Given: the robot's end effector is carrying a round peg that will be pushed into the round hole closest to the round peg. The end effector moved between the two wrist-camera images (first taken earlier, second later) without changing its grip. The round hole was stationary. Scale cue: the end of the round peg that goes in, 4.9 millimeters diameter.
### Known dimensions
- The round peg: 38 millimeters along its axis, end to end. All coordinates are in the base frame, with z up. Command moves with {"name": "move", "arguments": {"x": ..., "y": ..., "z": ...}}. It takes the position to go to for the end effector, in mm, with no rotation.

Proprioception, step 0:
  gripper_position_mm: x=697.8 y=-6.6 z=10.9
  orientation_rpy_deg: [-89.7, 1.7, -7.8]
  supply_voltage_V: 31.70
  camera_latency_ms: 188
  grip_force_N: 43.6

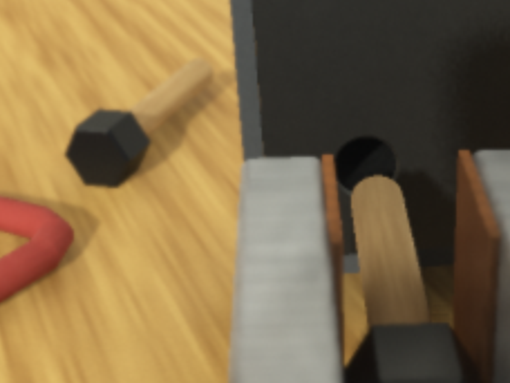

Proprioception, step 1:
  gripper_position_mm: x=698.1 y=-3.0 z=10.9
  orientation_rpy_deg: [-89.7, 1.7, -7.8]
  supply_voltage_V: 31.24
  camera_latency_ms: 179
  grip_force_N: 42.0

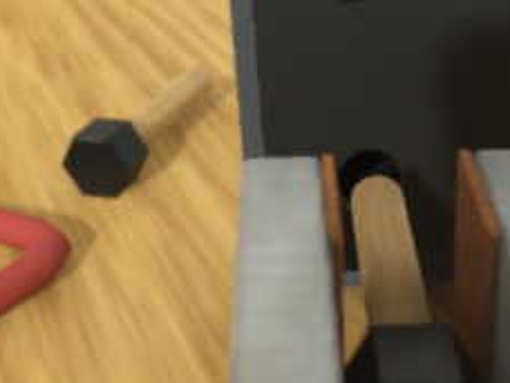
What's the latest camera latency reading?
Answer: 179 ms

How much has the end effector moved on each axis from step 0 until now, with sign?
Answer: x=0.3 y=3.6 z=0.0
